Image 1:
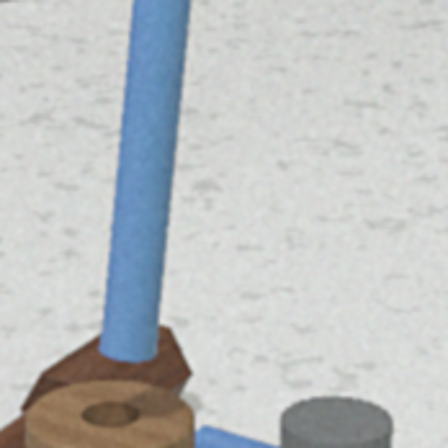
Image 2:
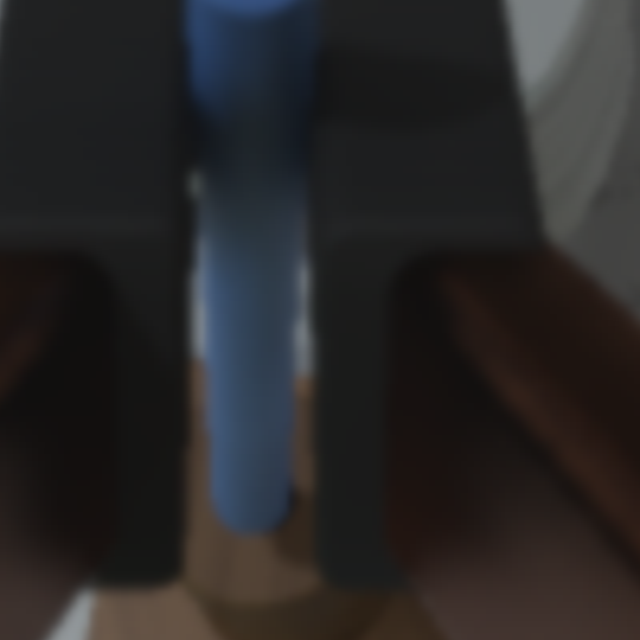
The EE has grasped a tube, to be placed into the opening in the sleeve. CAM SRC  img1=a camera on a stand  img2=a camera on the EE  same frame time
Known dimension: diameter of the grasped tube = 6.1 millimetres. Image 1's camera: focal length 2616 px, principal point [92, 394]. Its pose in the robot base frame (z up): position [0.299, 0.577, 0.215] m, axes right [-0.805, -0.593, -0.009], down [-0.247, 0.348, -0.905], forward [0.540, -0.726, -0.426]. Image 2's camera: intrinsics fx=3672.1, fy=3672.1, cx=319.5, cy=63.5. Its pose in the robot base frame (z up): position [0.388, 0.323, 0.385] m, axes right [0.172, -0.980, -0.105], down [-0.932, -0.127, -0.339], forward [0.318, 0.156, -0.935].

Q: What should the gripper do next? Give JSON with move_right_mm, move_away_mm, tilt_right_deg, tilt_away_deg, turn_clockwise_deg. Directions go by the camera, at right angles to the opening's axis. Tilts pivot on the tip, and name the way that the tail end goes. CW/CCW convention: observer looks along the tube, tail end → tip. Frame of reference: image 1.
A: {"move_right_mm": -1.9, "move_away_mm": 0.5, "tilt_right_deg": -5, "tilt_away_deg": -5, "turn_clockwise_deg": 0}
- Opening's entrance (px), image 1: [110, 414]
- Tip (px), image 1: [127, 351]
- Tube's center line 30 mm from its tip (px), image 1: [154, 77]
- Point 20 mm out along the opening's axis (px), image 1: [109, 242]
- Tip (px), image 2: [250, 497]
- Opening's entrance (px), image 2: [257, 496]
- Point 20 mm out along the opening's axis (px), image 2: [226, 436]
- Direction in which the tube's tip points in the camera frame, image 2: [-0.02, 0.30, 0.95]
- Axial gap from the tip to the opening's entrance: 7.7 mm
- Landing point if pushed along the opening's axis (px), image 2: [262, 518]
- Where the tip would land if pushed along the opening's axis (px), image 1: [128, 416]
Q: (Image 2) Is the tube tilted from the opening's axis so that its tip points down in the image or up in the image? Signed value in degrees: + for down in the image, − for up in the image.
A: -3
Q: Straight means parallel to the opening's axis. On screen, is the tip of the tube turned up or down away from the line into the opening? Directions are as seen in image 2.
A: up
